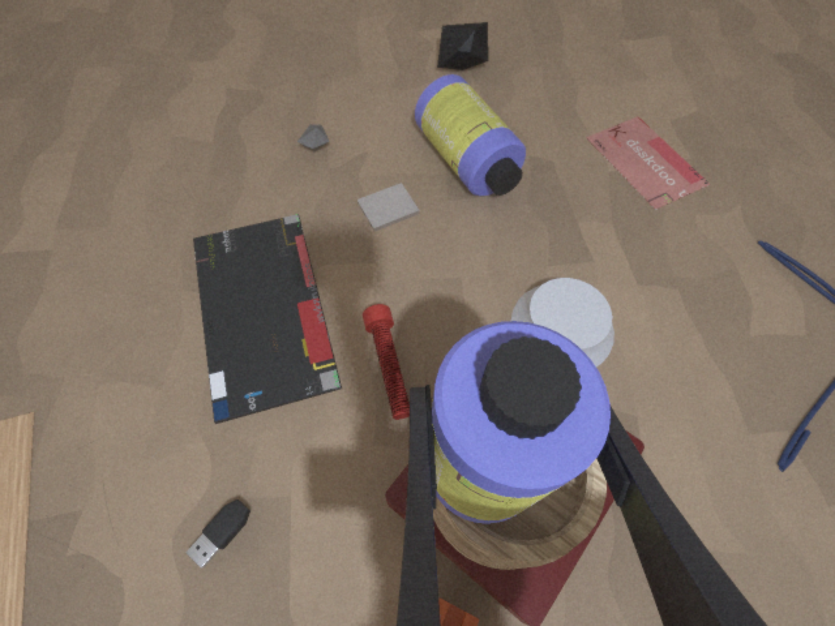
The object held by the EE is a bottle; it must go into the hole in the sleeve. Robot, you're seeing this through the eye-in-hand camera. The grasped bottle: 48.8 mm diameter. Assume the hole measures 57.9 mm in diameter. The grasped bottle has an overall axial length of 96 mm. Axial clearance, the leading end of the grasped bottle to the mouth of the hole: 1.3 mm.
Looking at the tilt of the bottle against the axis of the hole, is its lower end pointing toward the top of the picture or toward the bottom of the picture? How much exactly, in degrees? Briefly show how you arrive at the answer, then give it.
Lower end at (481, 462)
50 mm back along its center line: (502, 429)
If it were straight, that would be at (500, 430)
The difference has a component of 1.0 px toward the top of the picture
At about 2.95 px/mm, that's 1.0 / 2.95 = 0.3 mm
Its back end leans asin(0.3 / 50) = 0° that way
Final answer: 0°
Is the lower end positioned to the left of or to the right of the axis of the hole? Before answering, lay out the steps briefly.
Lower end at (481, 462), hole at (519, 466)
Gap along the axis ≈ 1.3 mm
Pushed straight in, it lands at (481, 463)
Its miss has a component of 38.1 px left
Scale that way ≈ 2.34 px/mm
Offset = 38.1 / 2.34 = 16.3 mm
Final answer: Left
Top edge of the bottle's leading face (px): (478, 411)
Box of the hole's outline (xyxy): [452, 401, 587, 539]
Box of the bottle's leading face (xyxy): [429, 412, 534, 518]
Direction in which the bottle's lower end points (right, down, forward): [-0.01, 0.47, 0.88]
